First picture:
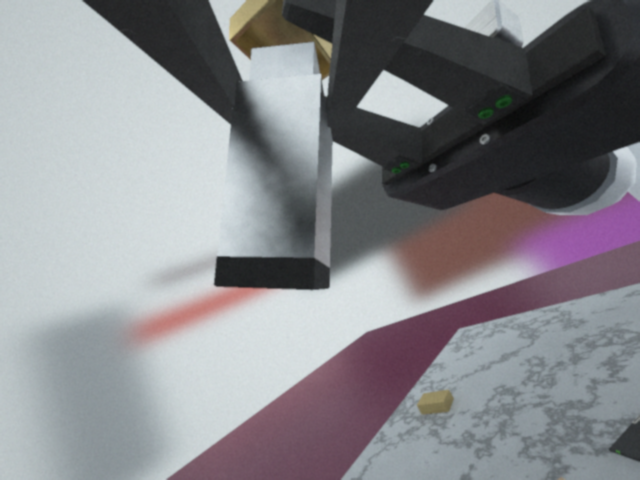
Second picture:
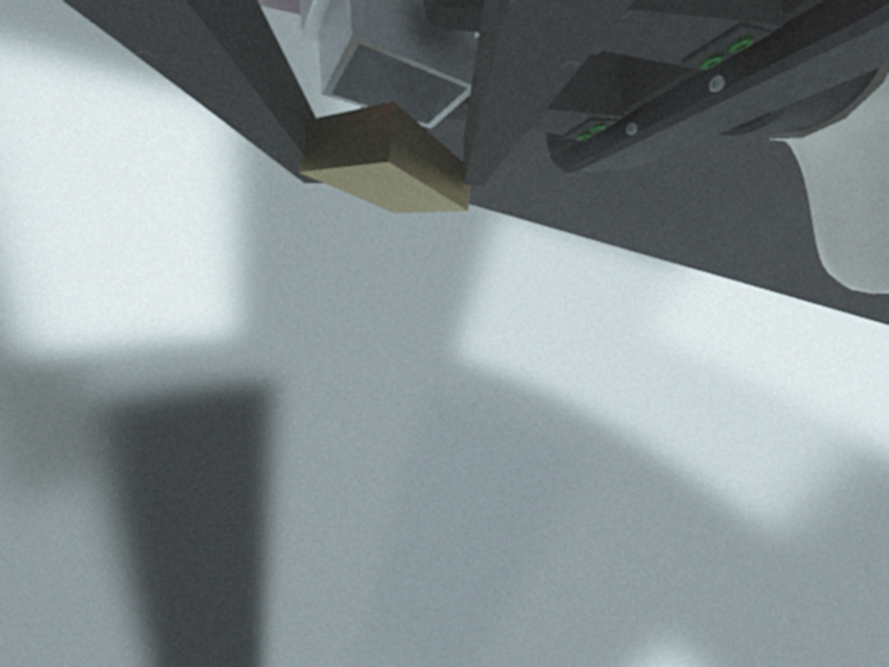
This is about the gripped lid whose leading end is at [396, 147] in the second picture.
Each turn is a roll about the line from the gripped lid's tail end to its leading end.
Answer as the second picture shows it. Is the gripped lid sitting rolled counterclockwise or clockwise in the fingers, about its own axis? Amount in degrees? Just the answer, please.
31 deg counterclockwise
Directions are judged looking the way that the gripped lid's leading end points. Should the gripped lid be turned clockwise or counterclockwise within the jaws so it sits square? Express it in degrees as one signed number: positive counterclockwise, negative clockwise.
-31
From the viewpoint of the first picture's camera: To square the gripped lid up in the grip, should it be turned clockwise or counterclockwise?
Counterclockwise
